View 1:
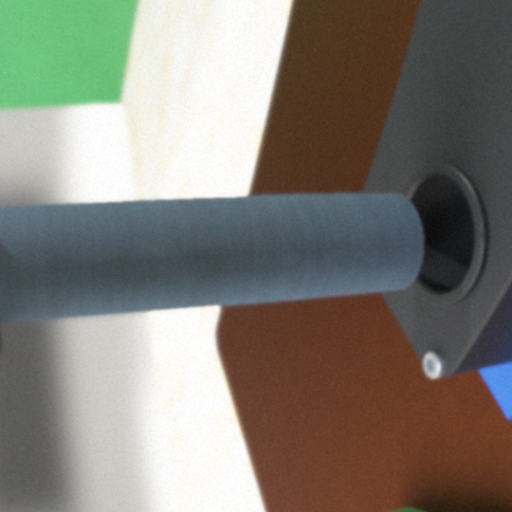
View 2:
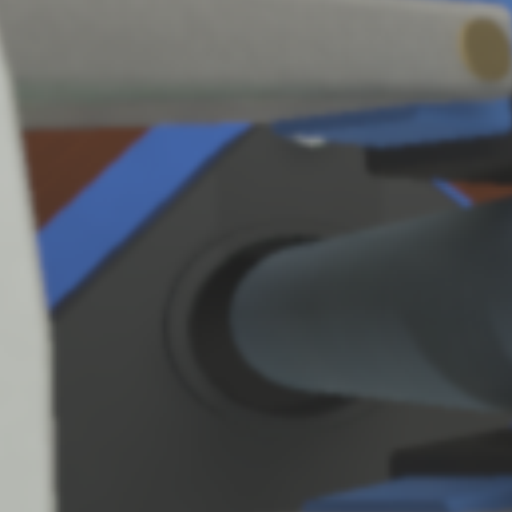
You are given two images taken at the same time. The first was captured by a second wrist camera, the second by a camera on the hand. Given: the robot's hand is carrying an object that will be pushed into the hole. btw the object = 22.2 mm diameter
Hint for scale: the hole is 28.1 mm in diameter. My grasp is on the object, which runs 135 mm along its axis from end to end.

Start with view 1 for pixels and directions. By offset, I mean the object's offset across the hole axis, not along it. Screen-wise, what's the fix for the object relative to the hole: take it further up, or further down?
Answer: Take it further up on the screen.
